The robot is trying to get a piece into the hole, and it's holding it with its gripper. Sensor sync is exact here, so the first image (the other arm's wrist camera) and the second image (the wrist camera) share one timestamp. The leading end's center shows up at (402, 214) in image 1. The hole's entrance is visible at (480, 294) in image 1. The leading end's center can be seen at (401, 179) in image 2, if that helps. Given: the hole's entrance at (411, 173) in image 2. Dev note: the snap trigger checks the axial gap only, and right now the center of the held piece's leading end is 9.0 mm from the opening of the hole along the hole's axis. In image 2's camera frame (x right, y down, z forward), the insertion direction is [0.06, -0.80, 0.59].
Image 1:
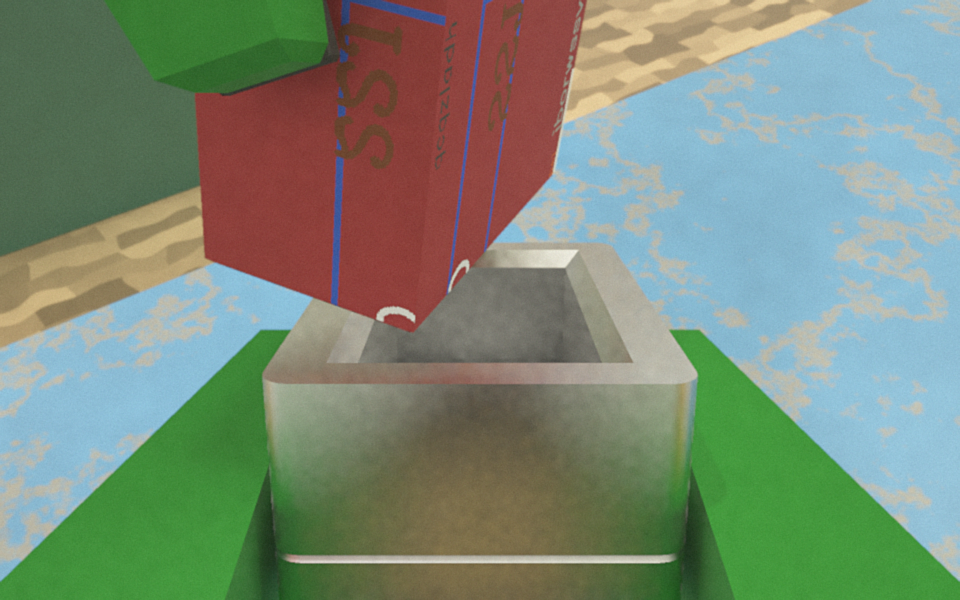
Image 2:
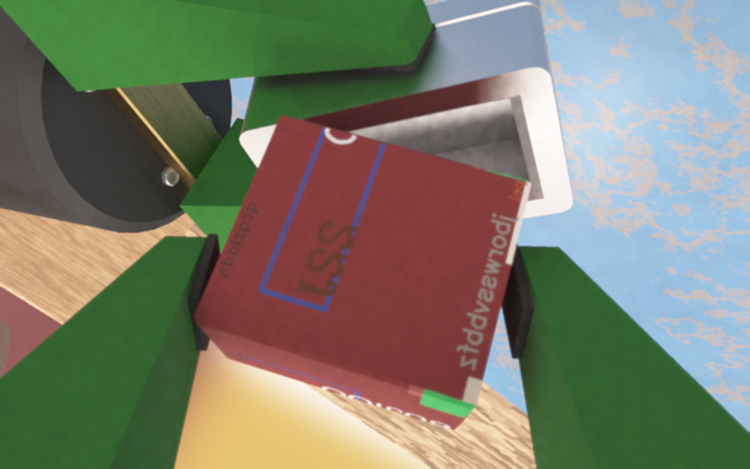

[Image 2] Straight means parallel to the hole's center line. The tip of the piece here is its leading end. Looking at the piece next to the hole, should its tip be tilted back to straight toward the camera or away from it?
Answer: Its tip should be tilted back away from the camera.
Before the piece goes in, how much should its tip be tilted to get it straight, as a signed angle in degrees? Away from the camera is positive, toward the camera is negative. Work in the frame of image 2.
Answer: +13°
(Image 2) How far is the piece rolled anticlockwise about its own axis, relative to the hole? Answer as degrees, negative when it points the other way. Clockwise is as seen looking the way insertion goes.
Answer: -22
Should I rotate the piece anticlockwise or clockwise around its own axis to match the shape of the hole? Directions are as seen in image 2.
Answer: Anticlockwise
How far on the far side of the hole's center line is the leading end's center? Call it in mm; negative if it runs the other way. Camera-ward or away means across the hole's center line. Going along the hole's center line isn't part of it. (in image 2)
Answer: -8.6
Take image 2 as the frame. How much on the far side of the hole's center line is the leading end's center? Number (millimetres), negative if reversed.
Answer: -8.6
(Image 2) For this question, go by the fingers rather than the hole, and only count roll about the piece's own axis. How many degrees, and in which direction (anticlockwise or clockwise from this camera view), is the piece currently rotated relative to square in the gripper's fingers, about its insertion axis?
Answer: 2°, anticlockwise
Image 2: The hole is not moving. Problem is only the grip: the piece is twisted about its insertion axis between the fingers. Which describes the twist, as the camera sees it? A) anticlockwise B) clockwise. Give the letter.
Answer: A
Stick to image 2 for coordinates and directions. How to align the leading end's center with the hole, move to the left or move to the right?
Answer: Right
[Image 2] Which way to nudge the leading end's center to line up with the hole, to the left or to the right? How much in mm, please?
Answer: Right, 1.8 mm
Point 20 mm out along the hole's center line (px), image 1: (480, 115)
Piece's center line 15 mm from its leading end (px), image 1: (413, 86)
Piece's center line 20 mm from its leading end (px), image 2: (366, 286)
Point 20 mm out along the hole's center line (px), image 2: (408, 262)
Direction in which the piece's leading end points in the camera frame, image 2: [0.30, -0.88, 0.38]
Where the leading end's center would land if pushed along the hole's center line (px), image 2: (403, 141)
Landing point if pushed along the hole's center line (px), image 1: (404, 291)
